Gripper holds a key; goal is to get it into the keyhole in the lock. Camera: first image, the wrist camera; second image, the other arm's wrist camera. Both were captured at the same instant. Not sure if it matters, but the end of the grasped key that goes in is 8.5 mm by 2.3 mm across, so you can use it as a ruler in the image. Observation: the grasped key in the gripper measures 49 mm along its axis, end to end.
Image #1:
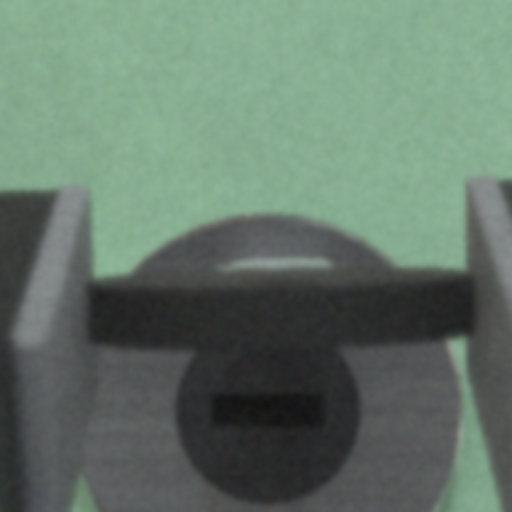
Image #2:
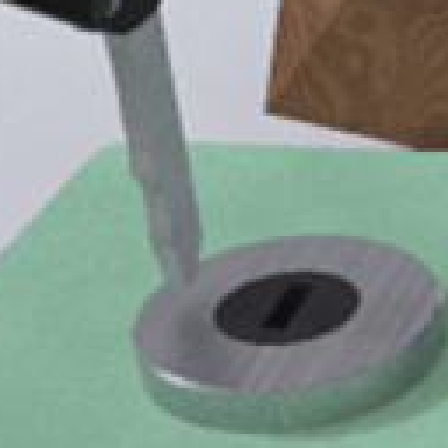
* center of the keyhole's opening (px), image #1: (268, 410)
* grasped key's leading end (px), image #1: (268, 273)
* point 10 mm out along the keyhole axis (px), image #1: (267, 425)
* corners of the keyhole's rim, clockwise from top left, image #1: (210, 393), (325, 393), (325, 428), (210, 428)
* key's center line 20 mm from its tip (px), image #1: (273, 287)
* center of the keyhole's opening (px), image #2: (287, 307)
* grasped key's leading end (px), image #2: (181, 281)
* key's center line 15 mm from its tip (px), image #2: (154, 140)
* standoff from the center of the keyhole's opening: 2.3 mm
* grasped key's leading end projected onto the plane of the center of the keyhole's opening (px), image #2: (186, 301)
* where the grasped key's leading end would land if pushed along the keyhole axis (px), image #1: (268, 272)
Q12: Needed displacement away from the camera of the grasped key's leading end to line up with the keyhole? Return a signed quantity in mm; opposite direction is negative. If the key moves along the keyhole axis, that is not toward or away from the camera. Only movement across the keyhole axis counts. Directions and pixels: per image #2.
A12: -4.9
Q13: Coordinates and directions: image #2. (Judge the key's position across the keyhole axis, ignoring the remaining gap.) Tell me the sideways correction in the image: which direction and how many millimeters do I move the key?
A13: Right, 9.6 mm
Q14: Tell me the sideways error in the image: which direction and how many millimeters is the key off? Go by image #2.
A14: Left, 9.6 mm
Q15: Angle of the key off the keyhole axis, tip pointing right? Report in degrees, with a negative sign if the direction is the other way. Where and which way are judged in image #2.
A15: -1
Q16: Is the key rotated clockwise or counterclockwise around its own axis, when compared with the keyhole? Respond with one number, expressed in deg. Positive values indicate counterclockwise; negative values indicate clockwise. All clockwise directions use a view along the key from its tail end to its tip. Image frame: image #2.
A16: 1
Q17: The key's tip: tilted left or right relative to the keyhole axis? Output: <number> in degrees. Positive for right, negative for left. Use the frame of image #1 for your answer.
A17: -1
